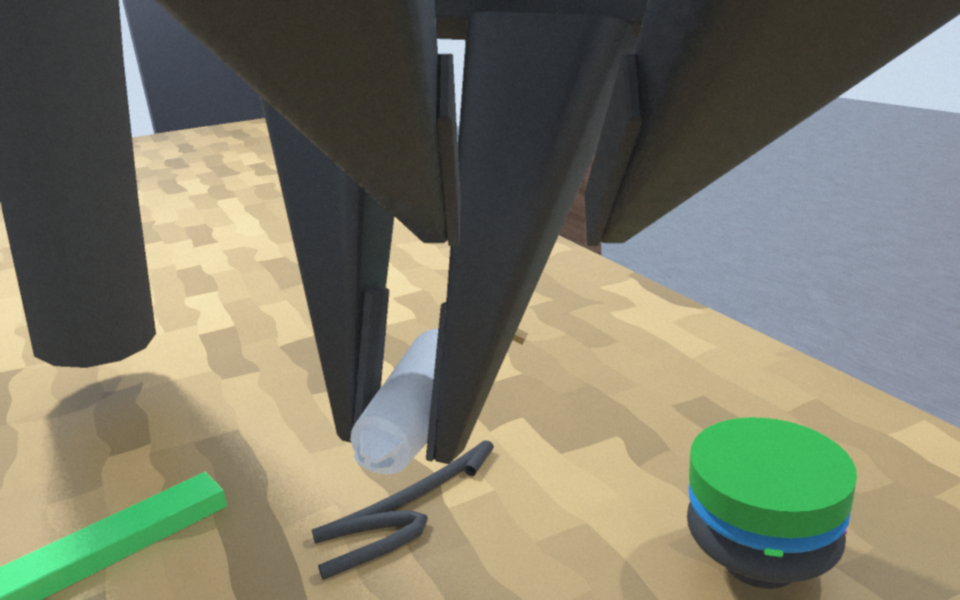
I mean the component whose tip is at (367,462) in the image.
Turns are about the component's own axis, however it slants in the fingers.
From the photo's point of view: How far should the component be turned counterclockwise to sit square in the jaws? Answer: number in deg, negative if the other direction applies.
+19.4
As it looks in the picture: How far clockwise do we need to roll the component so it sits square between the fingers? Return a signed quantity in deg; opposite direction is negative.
-19.4
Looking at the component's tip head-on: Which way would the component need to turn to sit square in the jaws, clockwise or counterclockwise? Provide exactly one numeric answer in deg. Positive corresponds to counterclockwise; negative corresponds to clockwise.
+19.4
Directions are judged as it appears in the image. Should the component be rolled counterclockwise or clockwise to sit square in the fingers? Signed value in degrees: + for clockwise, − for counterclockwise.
-19.4
